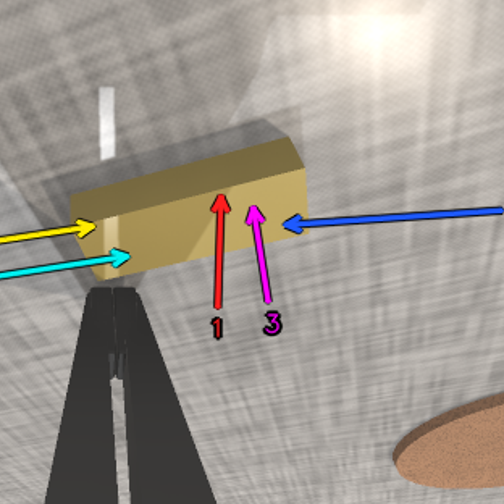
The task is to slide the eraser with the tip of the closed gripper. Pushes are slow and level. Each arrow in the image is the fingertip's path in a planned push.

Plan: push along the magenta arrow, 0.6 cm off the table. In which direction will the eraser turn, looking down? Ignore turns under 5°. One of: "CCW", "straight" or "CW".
CCW
